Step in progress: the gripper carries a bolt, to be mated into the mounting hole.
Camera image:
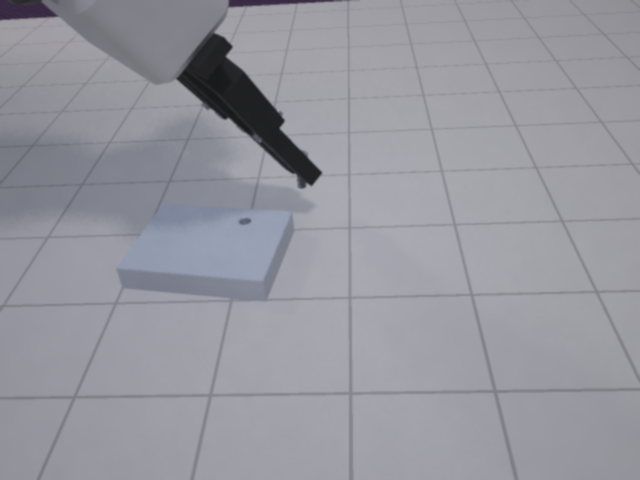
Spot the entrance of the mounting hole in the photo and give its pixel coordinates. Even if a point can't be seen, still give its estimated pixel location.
[244, 220]

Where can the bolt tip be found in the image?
[302, 186]

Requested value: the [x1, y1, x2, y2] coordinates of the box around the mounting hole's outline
[238, 217, 250, 224]

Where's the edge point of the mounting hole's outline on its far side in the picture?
[244, 217]

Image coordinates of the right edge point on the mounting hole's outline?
[251, 219]

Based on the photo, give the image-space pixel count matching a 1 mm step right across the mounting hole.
1.9

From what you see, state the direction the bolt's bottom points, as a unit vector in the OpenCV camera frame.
[0.03, 0.81, 0.59]

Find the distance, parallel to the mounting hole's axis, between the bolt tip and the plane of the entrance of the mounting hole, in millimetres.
5.7 mm

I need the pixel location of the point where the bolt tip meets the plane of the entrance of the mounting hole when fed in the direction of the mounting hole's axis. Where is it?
[302, 195]

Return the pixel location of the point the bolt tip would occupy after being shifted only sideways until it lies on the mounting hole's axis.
[243, 211]

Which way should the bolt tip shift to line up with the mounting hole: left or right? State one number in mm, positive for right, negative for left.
-32.3

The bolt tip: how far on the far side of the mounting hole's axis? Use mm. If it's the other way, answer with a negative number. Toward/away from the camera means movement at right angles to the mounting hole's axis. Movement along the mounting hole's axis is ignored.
17.1

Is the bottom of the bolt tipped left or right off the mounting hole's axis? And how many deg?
Can't tell exactly from this view: somewhere between 15.0° left and 14.0° right. A closer look or another angle would help.

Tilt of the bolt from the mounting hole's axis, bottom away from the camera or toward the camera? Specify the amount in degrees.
Unclear from this view: somewhere between 23.0° toward and 6.0° away. A closer look or another angle would help.
